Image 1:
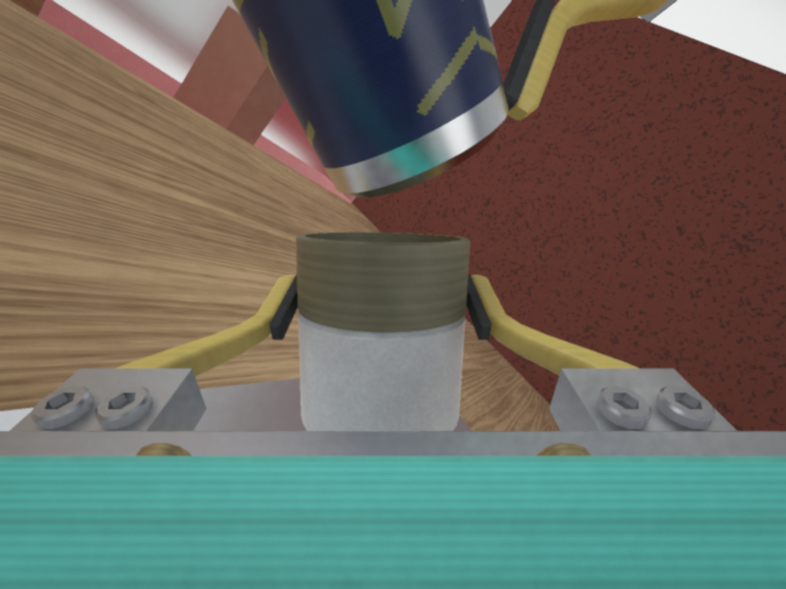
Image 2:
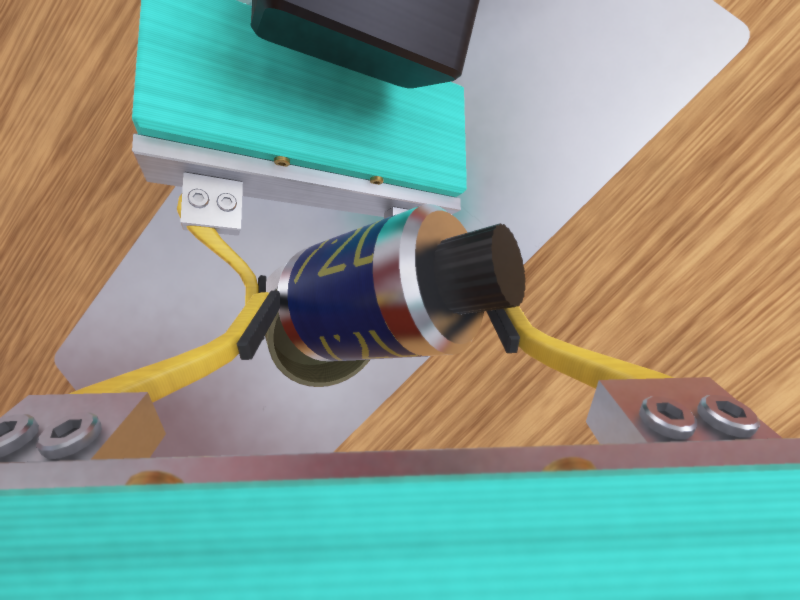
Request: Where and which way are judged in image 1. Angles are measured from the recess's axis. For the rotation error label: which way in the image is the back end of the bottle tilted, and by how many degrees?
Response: Left, 25°
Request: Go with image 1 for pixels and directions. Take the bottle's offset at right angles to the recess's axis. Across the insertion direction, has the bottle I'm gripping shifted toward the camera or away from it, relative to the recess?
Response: It has shifted toward the camera.
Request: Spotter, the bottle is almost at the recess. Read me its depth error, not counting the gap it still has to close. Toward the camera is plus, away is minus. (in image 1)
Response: +14.0 mm
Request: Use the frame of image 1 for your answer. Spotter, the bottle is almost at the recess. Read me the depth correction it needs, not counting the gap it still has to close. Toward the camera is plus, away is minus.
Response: -14.0 mm
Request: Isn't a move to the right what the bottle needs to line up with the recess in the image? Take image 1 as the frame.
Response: No
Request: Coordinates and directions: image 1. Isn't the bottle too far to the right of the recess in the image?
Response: Yes
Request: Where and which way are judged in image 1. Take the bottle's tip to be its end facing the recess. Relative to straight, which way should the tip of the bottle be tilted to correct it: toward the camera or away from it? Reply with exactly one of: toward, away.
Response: toward
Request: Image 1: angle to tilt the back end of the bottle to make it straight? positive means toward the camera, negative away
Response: -24°
